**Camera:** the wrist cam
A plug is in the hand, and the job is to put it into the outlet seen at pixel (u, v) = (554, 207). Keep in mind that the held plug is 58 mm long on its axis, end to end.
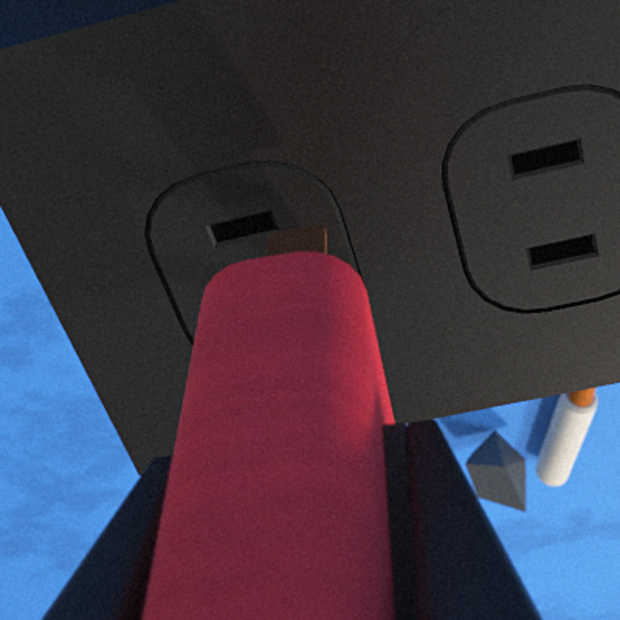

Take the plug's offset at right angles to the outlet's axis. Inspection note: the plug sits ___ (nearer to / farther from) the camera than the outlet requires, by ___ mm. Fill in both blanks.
Farther from, 1.5 mm
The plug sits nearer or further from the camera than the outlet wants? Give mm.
Further, 1.5 mm.
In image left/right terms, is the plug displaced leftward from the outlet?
Yes
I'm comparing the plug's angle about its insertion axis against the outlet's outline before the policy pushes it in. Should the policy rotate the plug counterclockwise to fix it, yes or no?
Yes.
